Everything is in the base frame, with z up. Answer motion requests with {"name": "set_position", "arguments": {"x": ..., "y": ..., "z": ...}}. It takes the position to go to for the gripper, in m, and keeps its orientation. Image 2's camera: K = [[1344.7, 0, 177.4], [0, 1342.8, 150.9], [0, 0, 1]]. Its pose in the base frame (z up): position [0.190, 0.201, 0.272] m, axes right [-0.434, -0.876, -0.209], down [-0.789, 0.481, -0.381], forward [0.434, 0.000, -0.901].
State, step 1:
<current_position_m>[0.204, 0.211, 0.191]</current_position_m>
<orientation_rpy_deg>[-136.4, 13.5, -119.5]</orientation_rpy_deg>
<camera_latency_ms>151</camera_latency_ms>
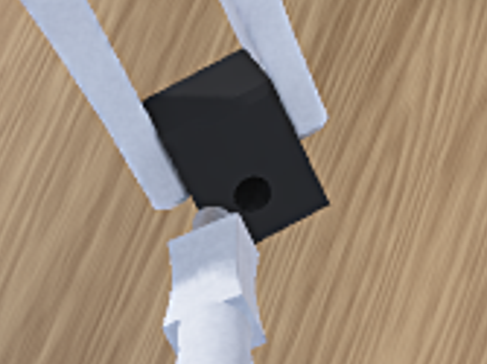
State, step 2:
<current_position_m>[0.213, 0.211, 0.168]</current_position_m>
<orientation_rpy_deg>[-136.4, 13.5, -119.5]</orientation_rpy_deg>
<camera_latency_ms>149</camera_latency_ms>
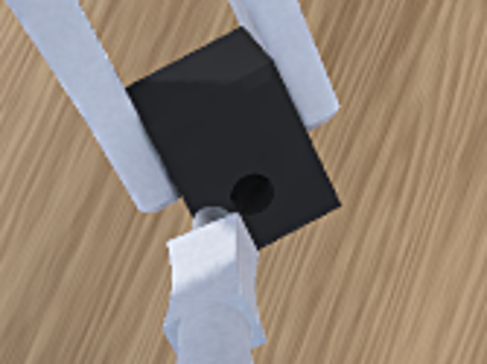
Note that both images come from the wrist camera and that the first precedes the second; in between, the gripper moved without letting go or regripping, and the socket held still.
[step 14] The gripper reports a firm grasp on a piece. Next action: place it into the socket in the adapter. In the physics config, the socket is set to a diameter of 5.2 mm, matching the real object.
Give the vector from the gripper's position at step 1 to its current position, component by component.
[0.009, 0.000, -0.023]
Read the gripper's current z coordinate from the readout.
0.168
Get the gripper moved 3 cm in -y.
{"name": "set_position", "arguments": {"x": 0.213, "y": 0.181, "z": 0.168}}
